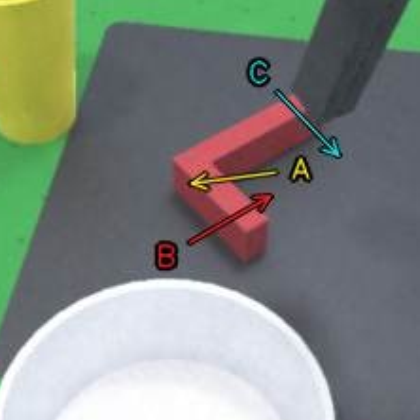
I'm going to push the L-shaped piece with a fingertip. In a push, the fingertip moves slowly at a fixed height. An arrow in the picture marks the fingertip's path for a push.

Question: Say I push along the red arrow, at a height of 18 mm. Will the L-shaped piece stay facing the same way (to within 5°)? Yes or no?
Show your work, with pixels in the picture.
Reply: The push goes from (189, 242) to (269, 196).
In the picture, it goes mostly right.
The center of mass is at (243, 165). Projected to the push's height, it's at (243, 158).
The push's line passes below the center of mass.
Pushing right, below the center of mass, turns it counterclockwise.
Answer: No
